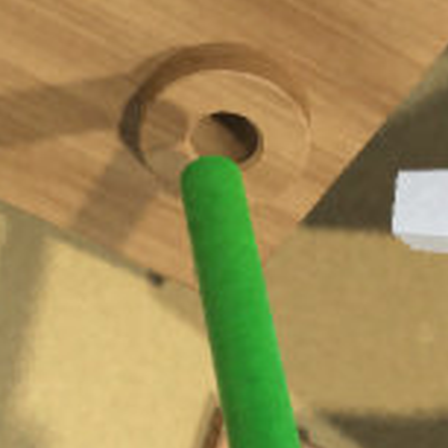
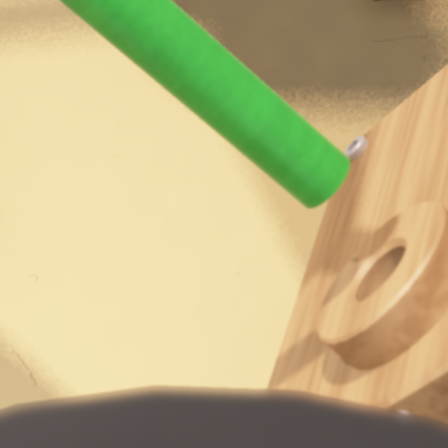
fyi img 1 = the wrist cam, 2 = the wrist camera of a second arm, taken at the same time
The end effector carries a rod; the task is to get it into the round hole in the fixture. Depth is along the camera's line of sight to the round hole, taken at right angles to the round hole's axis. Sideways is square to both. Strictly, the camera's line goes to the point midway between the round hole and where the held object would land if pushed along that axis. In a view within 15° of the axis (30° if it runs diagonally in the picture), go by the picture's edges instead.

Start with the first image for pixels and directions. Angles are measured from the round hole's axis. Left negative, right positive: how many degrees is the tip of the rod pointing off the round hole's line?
-9°

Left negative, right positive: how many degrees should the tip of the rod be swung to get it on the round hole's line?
9°

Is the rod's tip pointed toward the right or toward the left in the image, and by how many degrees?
Toward the left, 9°

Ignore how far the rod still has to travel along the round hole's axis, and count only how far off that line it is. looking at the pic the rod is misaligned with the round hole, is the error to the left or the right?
to the left

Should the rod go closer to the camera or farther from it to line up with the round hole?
Farther
